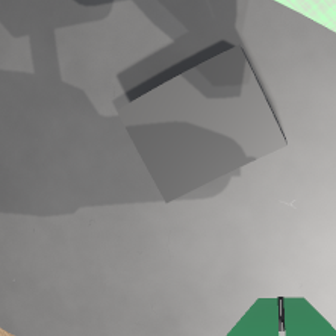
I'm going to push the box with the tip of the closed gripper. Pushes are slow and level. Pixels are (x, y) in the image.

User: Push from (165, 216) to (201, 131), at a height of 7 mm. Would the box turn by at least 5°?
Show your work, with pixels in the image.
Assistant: In the image, it goes mostly up.
The center of mass is at (204, 123).
The push's line passes through the center of mass.
Pushing up, through the center of mass, slides it with almost no turn.
Answer: No
